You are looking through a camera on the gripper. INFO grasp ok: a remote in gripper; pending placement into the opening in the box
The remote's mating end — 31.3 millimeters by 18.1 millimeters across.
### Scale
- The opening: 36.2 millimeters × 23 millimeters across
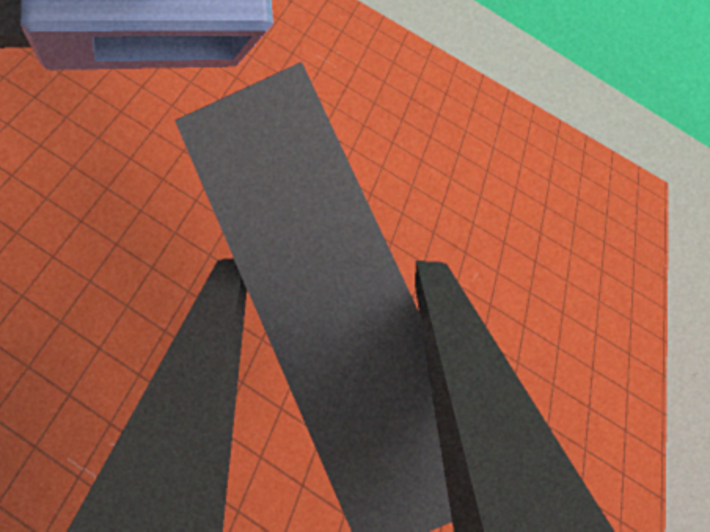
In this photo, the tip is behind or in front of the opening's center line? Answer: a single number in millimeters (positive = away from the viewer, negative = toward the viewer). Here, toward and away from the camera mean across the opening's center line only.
-2
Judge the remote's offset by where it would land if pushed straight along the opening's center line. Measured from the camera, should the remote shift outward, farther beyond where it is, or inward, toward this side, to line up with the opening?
Outward
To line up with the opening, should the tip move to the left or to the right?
left
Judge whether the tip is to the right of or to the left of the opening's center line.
right
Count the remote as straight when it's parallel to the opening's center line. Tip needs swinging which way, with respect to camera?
Away from the camera.
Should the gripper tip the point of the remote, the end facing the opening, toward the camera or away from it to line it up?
Away from it
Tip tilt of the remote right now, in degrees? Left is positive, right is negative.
+20°
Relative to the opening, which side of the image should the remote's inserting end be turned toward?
Right
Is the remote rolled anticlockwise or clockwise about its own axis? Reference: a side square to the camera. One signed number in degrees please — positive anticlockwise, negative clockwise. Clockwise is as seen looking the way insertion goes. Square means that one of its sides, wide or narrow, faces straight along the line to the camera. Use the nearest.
5
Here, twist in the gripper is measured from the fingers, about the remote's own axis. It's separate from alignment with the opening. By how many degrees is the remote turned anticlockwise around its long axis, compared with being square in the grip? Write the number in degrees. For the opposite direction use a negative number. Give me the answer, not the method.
-2
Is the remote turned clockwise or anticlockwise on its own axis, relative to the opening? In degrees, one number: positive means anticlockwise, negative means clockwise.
20
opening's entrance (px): [170, 49]
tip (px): [242, 92]
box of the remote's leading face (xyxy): [174, 61, 302, 120]
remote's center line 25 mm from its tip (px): [286, 190]
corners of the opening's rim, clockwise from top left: [92, 36], [252, 35], [233, 59], [94, 61]
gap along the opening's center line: 12 mm
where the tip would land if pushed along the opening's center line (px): [238, 43]
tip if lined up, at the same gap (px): [172, 98]
